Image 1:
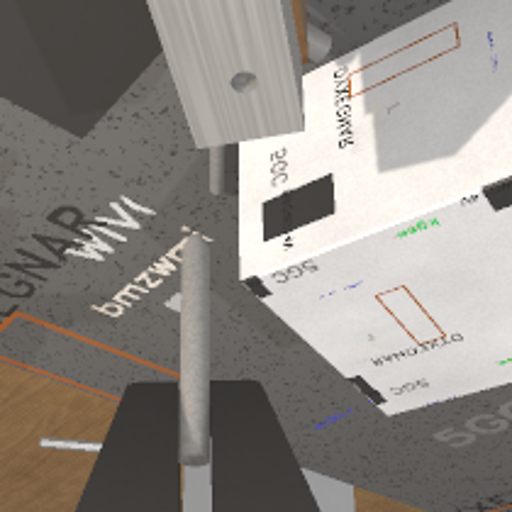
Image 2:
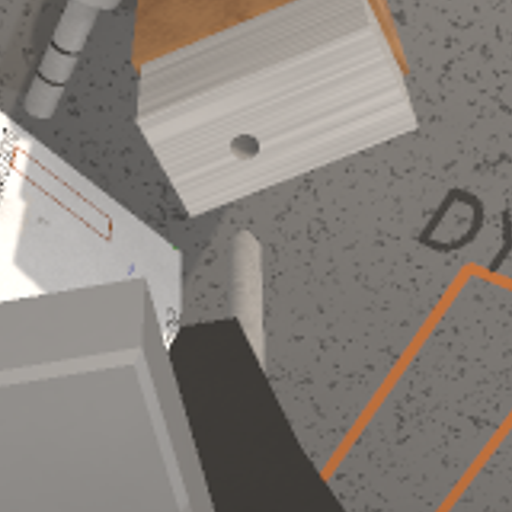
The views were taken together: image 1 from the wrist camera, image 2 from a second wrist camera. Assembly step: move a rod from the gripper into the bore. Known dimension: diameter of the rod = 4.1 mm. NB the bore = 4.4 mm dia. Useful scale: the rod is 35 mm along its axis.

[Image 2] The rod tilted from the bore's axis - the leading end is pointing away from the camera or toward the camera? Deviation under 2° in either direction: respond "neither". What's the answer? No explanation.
neither
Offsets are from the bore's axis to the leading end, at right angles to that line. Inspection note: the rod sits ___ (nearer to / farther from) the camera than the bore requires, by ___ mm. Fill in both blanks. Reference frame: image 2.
Nearer to, 7.3 mm
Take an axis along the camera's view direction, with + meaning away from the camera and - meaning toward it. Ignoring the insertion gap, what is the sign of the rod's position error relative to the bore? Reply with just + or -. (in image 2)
-
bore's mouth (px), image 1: (244, 82)
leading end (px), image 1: (195, 237)
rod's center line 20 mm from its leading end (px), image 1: (195, 358)
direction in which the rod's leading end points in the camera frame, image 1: [0.01, -0.91, 0.41]
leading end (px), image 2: (244, 237)
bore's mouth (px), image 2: (244, 146)
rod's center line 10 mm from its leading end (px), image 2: (244, 291)
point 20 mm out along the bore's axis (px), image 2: (250, 229)
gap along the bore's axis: 31.2 mm
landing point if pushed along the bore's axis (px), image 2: (236, 105)
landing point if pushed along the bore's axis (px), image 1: (198, 81)
